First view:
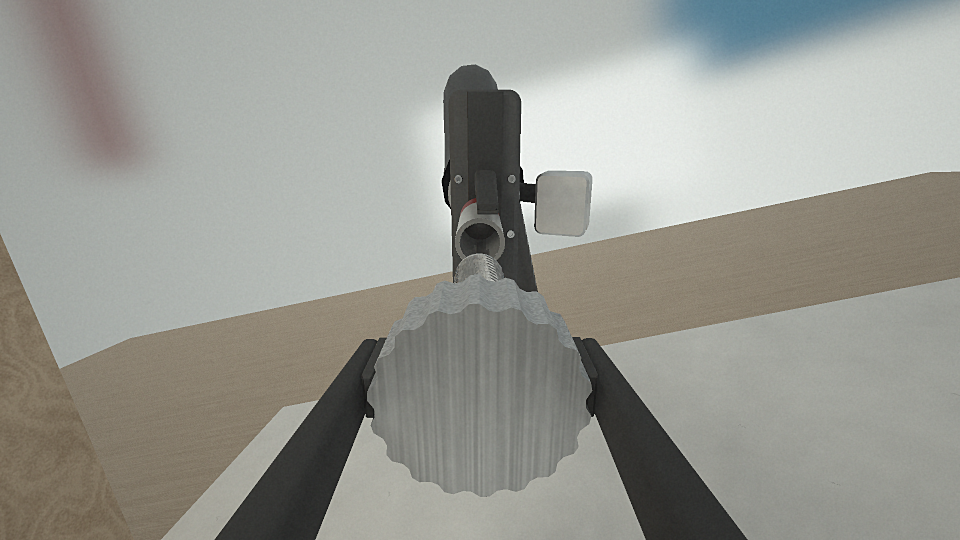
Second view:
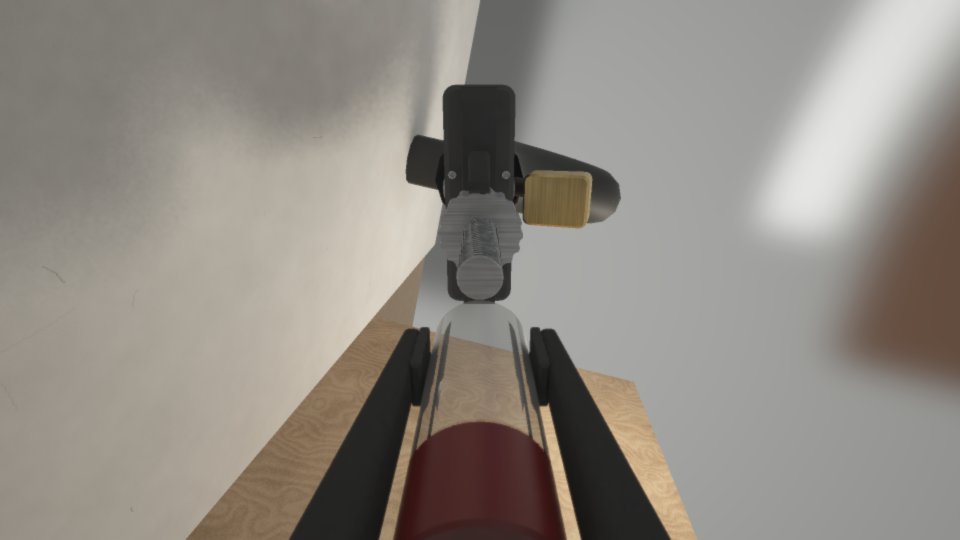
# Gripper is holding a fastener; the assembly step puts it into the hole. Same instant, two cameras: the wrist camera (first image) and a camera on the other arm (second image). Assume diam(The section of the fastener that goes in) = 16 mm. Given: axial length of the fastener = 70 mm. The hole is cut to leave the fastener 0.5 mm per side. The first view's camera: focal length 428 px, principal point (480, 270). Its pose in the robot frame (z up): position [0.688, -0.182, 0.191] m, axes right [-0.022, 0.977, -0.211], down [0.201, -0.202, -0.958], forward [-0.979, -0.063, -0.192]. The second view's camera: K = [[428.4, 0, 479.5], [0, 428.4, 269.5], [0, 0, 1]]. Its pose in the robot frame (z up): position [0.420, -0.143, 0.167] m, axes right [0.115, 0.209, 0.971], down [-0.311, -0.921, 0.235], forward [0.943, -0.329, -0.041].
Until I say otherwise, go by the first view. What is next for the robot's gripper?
It's lined up and straight, so slide it straight in.
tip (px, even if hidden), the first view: (479, 275)
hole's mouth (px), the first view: (479, 242)
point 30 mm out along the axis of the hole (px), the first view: (480, 264)
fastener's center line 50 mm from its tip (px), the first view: (479, 350)
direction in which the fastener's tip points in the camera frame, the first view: [0.00, -0.31, 0.95]
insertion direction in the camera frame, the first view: [0.00, -0.31, 0.95]
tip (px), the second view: (480, 278)
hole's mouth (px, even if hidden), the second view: (480, 341)
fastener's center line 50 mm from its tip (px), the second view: (480, 237)
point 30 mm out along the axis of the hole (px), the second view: (480, 292)
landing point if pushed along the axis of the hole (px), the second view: (480, 343)
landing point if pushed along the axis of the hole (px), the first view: (478, 242)
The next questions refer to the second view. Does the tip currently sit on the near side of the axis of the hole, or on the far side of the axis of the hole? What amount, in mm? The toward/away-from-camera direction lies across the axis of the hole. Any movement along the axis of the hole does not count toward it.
far side, 0.4 mm
